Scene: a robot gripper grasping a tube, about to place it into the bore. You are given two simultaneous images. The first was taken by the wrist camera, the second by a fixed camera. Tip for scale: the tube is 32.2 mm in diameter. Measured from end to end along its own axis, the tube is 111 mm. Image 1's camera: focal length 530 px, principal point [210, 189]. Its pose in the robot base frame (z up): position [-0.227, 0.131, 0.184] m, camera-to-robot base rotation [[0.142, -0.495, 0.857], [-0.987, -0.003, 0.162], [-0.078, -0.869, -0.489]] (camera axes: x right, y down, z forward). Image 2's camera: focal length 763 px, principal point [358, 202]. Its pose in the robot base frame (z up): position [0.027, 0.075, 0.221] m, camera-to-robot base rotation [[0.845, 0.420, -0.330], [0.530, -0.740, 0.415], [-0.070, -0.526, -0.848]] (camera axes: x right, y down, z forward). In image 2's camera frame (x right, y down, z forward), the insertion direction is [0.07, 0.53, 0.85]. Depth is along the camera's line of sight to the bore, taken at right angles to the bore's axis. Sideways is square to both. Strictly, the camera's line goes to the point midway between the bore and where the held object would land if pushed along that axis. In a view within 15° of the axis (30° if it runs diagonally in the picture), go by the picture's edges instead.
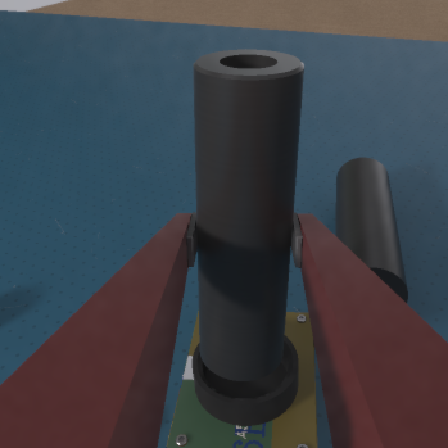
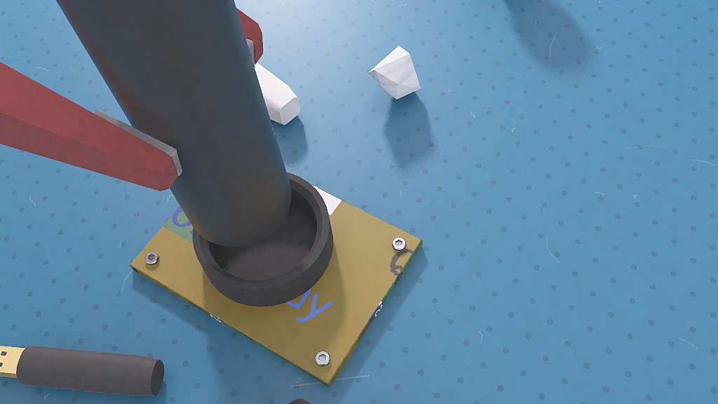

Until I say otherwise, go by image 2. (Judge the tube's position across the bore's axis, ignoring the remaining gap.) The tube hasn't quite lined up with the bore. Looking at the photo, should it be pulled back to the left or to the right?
It should be pulled back to the right.
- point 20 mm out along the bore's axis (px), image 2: [248, 192]
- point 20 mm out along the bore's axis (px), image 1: [242, 322]
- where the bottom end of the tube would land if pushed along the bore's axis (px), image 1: [242, 370]
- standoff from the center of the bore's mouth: 12.0 mm
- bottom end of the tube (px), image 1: [241, 348]
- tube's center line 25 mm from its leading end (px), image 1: [242, 297]
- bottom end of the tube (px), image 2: [238, 198]
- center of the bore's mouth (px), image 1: [244, 359]
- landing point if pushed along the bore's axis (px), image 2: [246, 218]
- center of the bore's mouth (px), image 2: [260, 226]
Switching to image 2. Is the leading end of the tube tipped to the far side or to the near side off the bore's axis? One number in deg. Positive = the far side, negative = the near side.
4
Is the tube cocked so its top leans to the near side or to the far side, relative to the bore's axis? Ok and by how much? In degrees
4 degrees to the near side
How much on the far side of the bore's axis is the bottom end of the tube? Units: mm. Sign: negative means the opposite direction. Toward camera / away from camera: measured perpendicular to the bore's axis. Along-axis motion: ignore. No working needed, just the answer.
4.8
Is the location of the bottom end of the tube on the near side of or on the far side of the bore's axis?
far side
